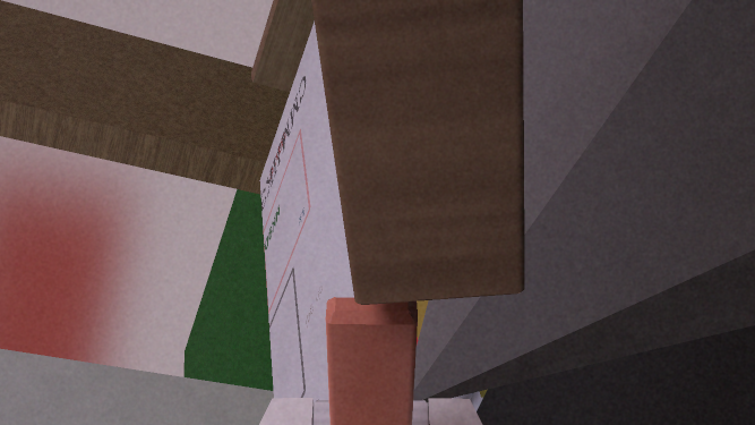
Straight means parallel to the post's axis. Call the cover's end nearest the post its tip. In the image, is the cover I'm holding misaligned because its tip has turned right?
Yes
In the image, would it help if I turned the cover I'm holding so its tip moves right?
No
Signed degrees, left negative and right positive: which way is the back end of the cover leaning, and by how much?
-7°
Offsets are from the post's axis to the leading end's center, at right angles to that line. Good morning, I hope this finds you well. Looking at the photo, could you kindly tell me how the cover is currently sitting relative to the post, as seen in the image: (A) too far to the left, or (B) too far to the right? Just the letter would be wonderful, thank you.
B
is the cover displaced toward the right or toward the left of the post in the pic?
toward the right
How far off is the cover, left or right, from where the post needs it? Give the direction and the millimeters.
4.3 mm right
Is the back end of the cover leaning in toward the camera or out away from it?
away
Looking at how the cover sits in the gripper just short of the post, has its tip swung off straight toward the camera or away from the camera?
Its tip has swung 6° toward the camera.
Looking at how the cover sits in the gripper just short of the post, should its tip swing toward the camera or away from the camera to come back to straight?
Its tip should swing 6° away from the camera.
